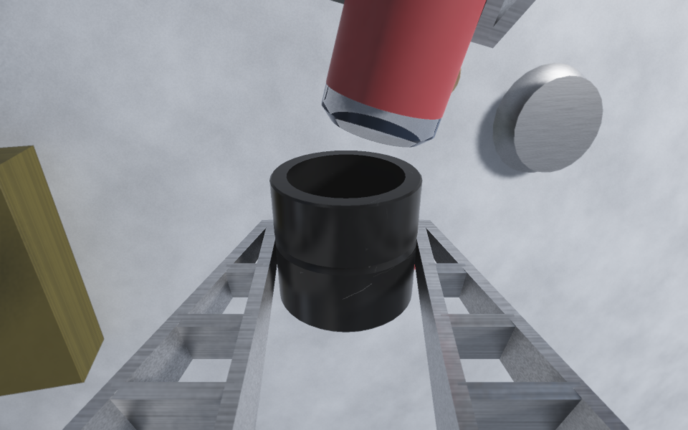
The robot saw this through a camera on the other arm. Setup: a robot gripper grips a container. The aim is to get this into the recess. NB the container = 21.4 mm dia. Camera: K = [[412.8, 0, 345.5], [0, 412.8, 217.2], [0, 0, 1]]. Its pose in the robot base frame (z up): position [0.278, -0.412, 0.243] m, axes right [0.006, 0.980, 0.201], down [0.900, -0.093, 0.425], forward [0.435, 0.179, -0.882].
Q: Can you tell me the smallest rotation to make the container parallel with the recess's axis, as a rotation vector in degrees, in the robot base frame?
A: [0, -4, 14]

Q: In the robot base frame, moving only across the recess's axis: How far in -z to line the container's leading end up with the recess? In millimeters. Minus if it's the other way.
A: 5

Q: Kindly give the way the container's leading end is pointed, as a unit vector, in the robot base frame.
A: [0.97, -0.25, -0.09]

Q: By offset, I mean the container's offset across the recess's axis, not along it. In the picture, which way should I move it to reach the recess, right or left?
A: left

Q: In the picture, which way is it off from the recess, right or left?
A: right

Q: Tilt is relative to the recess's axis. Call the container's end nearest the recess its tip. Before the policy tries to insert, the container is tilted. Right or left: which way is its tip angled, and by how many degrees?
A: Left, 15 degrees

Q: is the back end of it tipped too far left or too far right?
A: right

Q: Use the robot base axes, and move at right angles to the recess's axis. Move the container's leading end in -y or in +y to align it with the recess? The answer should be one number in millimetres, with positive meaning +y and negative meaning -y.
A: -4

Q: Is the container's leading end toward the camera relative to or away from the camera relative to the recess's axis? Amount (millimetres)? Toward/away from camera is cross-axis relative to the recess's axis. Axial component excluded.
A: toward, 4 mm

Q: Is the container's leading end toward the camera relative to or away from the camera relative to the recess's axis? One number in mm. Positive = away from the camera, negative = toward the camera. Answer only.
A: -4
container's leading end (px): (375, 128)
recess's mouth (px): (345, 173)
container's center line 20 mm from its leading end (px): (410, 11)
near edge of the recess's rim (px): (343, 198)
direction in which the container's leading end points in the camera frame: [-0.25, 0.85, 0.46]
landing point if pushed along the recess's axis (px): (373, 181)
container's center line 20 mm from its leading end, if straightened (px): (379, 6)
